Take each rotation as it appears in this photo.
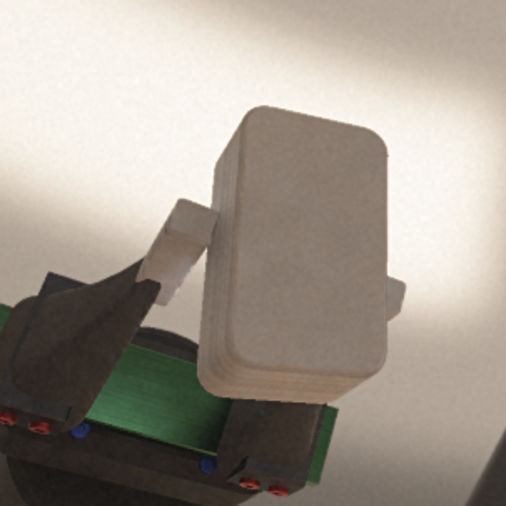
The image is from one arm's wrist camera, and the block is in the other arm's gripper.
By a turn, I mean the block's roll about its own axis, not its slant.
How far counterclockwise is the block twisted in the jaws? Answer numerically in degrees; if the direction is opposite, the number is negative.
+13.5
